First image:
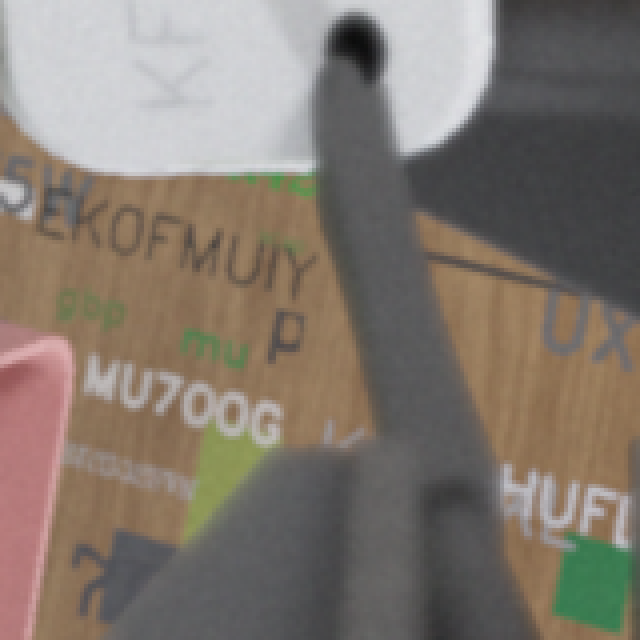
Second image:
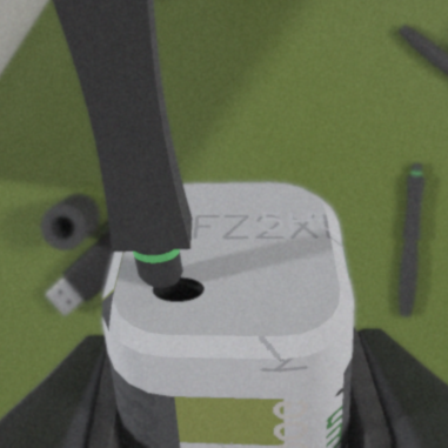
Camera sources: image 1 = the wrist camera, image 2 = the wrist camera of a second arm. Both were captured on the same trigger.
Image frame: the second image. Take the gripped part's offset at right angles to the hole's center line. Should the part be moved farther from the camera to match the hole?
No

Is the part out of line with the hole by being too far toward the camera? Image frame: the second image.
No

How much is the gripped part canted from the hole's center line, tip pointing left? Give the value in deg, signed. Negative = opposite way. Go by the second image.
-3

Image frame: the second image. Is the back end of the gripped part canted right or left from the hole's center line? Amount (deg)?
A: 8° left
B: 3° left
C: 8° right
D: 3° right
B

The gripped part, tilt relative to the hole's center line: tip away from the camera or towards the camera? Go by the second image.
Away

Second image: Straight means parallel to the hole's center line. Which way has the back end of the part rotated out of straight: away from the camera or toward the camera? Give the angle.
Toward the camera, 8°
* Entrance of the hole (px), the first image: x=356, y=53
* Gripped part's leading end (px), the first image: x=336, y=86
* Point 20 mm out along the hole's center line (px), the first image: x=354, y=322
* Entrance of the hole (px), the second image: x=178, y=289
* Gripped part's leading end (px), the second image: x=161, y=278
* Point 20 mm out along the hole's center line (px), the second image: x=155, y=71
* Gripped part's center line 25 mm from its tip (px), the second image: x=109, y=18
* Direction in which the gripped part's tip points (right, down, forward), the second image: [0.13, 0.82, 0.56]
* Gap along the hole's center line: 0.3 mm
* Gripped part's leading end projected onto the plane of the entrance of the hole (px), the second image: x=162, y=281
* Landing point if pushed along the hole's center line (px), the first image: x=336, y=82

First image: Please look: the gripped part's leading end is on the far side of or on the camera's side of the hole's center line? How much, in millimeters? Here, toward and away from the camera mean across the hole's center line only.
Far side, 1.5 mm
